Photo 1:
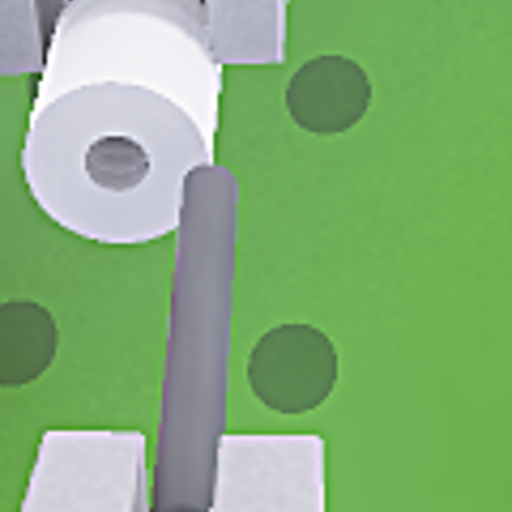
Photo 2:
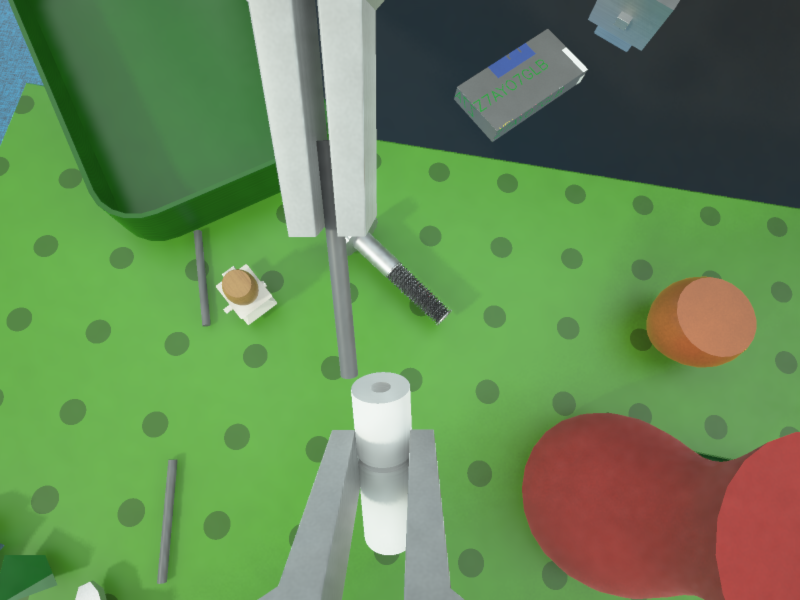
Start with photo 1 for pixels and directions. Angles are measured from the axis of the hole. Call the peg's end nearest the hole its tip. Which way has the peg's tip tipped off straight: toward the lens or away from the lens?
Toward the lens, by 1.6°.
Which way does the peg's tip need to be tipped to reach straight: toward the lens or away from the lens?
Away from the lens, by 1.6°.
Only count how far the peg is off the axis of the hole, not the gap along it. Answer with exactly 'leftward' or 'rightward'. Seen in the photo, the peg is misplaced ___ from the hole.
rightward
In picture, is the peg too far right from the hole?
Yes
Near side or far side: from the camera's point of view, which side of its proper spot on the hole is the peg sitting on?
Near side
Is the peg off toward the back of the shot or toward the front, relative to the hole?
Toward the front
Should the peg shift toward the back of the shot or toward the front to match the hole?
Toward the back
